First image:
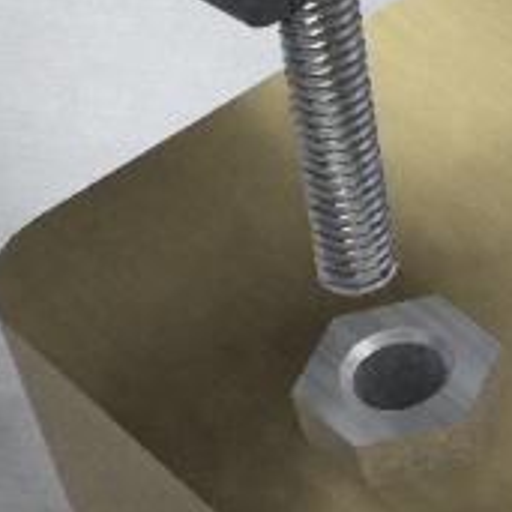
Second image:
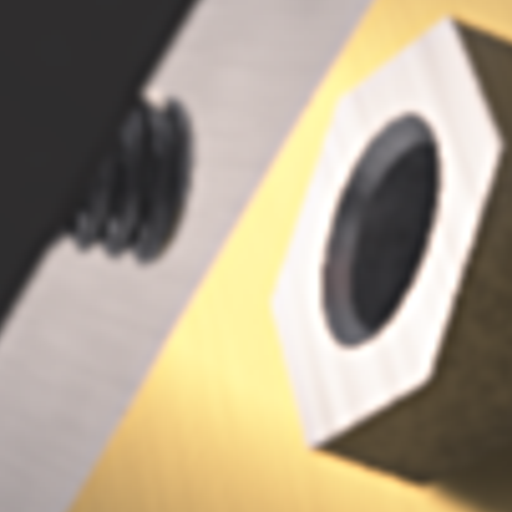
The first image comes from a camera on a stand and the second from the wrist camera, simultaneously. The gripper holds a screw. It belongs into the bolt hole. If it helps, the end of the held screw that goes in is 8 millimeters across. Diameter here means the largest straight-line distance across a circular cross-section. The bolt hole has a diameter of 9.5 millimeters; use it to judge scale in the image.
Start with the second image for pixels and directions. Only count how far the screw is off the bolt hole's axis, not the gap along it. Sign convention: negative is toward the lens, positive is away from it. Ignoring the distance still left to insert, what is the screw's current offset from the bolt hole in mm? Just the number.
-2.5
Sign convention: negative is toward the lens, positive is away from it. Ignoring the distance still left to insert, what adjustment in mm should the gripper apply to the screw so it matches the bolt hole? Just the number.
2.5
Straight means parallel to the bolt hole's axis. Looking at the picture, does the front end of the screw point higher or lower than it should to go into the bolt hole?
higher
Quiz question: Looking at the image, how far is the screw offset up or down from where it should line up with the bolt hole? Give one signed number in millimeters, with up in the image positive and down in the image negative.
-1.4 mm
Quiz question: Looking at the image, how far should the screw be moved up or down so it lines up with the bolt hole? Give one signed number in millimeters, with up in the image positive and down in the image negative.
+1.4 mm
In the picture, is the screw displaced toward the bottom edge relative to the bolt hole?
Yes
